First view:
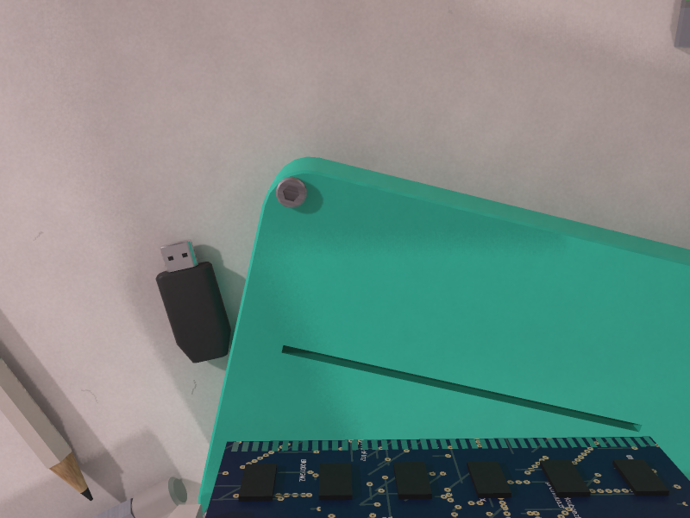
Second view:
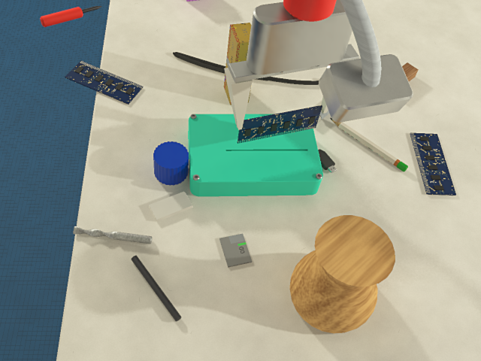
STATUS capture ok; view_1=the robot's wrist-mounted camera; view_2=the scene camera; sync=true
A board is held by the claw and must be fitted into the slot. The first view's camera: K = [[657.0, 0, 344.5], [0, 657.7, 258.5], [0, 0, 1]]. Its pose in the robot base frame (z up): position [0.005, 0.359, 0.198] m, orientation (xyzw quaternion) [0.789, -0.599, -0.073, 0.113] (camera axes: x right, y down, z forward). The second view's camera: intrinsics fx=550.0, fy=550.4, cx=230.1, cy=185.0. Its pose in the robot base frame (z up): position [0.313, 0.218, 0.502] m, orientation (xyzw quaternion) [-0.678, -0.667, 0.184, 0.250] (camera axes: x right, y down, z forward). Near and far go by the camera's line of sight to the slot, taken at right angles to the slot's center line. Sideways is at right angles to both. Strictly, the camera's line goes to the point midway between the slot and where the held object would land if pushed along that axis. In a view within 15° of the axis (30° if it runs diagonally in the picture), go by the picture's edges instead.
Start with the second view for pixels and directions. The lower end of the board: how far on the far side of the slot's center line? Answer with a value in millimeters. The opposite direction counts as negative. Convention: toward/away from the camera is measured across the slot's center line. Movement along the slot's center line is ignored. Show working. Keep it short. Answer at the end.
The second view: leading end at (277, 135), slot at (267, 150)
The first view: leading end at (439, 441), slot at (465, 389)
Let g be the gap along the axis, d the offset away from the second view's camera, and s the offset to the right in the second view
s ≈ 6.7 mm
In the second view it looks 17.2 mm out along the axis: 0.65 g + 0.76 d - 0.01 s = 17.2
In the first view it looks -9.1 mm across the axis (right is positive): -0.81 d - 0.59 s = -9.1
Solving: g = 19.1 mm, d = 6.4 mm
Answer: 6.4
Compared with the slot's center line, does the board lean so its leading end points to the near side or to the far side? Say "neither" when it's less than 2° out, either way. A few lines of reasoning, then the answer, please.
Leading end at (277, 135)
30 mm back along its center line: (281, 115)
If it were straight, that would be at (281, 115)
The difference has a component of 0.0 px to the far side
At about 0.73 px/mm, that's 0.0 / 0.73 = 0.0 mm
Its rear end leans asin(0.0 / 30) = 0° that way
Answer: neither
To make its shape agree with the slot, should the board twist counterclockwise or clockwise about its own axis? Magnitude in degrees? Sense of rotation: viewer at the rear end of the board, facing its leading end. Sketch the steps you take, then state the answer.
Across its leading end, its midline runs from (239, 142) to (313, 127)
Matched to the slot, that would run from (237, 135) to (316, 135)
So it's rolled about 14° counterclockwise
Answer: 14° clockwise
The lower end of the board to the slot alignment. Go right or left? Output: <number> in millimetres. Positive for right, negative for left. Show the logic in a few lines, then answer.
Leading end at (277, 135), slot at (267, 150)
Gap along the axis ≈ 19.0 mm
Pushed straight in, it lands at (274, 146)
Its miss has a component of 6.4 px right
Scale that way ≈ 0.95 px/mm
Offset = 6.4 / 0.95 = 6.7 mm
Answer: -6.7
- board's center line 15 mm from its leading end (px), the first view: (452, 485)
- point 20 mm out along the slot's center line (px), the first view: (485, 434)
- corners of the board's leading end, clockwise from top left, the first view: (237, 440), (639, 436), (638, 443), (237, 447)
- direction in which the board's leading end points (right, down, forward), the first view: [-0.02, -0.27, 0.96]
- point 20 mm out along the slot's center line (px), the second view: (269, 137)
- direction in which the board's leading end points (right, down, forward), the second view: [-0.08, 0.58, 0.81]
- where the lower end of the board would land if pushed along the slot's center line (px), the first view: (426, 398)
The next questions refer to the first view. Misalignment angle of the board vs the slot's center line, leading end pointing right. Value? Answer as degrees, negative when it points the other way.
0
